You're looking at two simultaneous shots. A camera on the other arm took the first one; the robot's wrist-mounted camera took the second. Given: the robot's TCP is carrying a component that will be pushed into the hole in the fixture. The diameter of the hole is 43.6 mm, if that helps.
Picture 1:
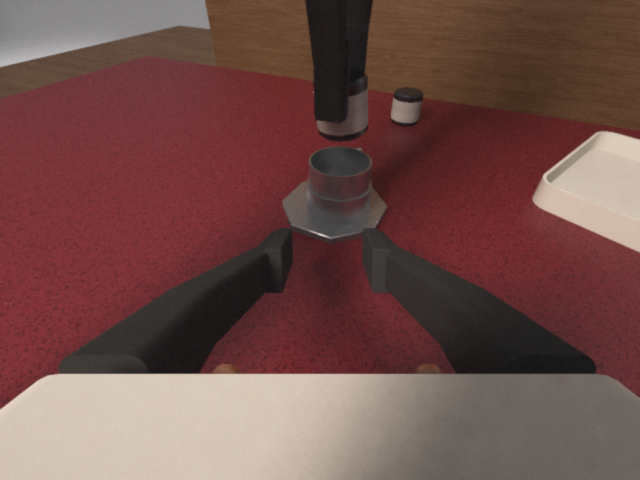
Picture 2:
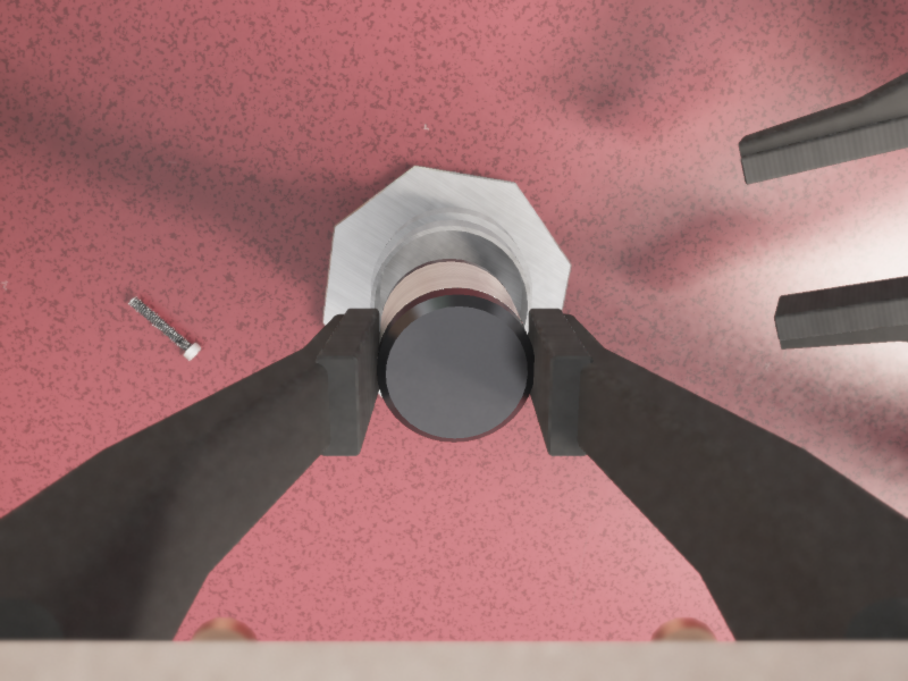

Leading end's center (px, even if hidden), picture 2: (448, 321)
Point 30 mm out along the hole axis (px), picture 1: (342, 119)
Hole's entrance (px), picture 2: (451, 307)
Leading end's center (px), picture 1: (343, 131)

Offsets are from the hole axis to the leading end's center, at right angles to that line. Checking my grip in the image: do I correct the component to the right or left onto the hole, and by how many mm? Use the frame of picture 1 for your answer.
Left, 1.0 mm

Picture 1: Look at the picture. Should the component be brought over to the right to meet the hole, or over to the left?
left
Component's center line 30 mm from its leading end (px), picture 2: (455, 364)
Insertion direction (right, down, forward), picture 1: [-0.01, 0.75, 0.67]
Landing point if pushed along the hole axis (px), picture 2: (448, 304)
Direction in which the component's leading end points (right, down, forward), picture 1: [0.09, 0.72, 0.69]
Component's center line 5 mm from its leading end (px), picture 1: (342, 124)

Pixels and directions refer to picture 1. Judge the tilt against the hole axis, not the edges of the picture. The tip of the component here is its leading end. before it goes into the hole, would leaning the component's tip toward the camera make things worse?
no
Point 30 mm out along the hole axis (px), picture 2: (450, 332)
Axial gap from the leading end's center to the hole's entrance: 22.0 mm
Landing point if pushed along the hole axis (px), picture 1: (341, 160)
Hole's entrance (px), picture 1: (340, 160)

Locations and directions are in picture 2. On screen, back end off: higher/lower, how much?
Lower, 5°

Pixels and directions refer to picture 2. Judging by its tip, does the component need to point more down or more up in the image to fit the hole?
down

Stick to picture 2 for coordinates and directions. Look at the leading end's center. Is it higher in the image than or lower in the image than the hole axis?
Higher

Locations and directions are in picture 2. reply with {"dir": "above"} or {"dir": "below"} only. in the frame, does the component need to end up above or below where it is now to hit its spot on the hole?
{"dir": "below"}
